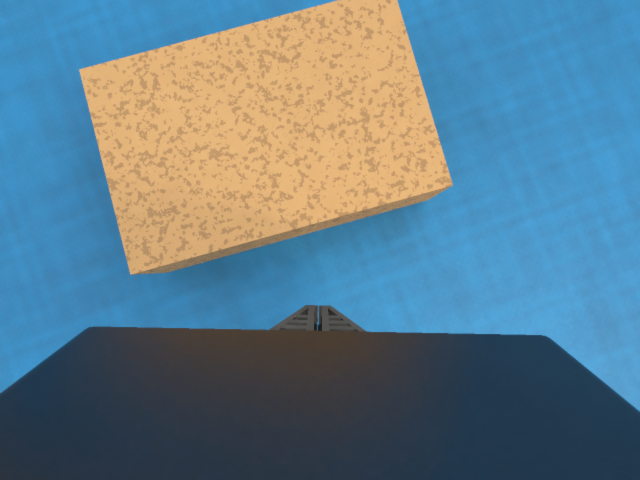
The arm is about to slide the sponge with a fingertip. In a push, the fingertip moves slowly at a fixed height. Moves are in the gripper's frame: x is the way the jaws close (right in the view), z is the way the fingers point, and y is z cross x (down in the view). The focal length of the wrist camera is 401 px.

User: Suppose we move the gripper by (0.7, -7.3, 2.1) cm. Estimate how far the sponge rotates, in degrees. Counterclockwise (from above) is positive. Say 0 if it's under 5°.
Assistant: 34

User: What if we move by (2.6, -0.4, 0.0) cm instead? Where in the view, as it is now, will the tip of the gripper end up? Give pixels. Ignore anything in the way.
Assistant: (391, 307)

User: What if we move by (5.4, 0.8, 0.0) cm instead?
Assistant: (469, 340)

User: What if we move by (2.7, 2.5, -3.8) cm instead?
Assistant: (412, 456)

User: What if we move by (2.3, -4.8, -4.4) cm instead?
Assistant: (423, 193)

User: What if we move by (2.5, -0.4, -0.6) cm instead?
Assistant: (394, 311)
